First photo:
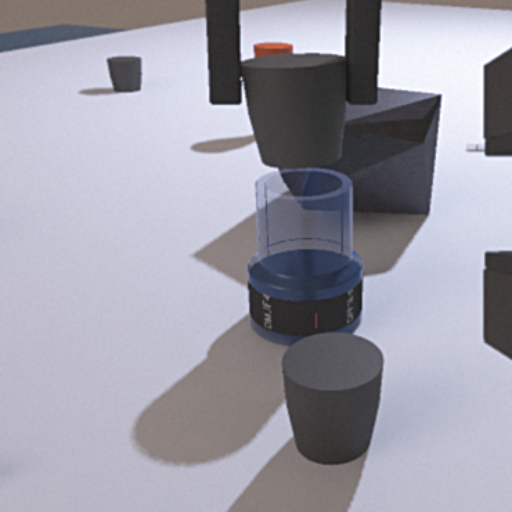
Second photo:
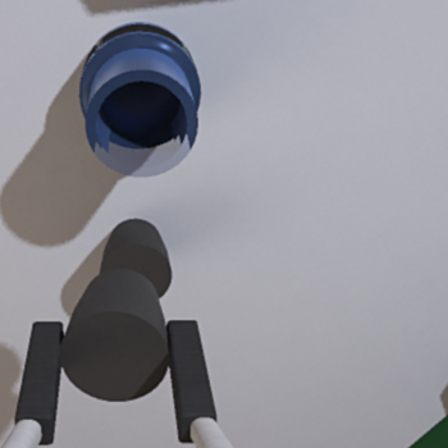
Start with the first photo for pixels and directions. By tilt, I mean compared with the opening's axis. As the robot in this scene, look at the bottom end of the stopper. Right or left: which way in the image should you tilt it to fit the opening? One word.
left
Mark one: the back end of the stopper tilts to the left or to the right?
left
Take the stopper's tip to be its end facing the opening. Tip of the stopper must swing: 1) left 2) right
1
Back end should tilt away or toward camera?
toward
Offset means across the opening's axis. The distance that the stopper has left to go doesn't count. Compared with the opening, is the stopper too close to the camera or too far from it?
Too close
